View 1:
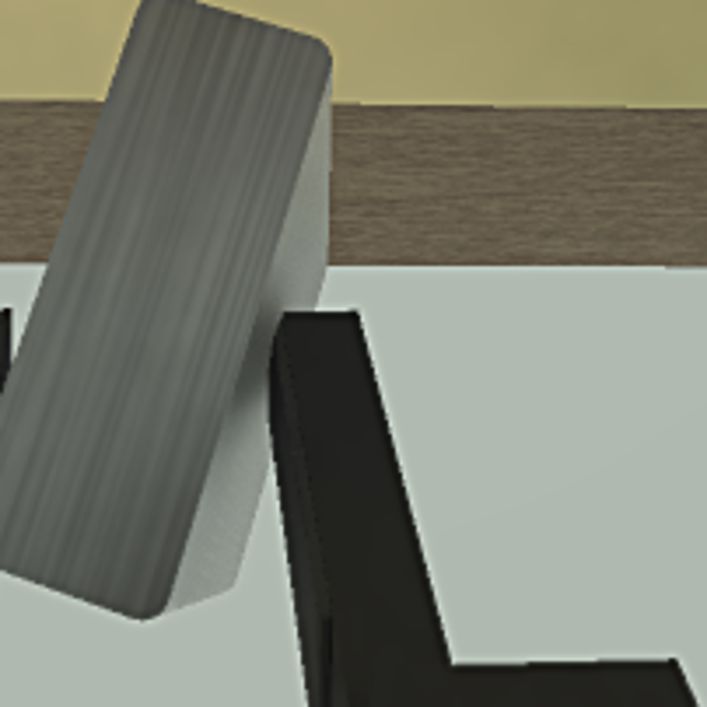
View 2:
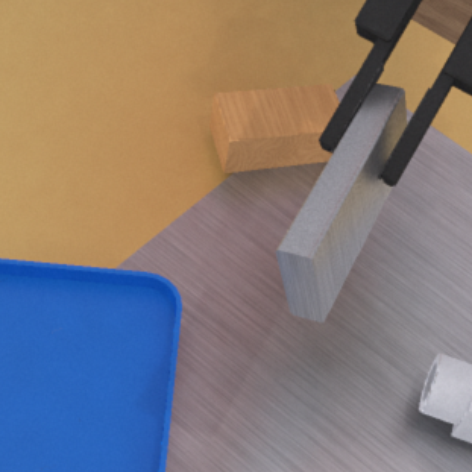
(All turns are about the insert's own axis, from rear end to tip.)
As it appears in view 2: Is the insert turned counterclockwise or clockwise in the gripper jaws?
Counterclockwise
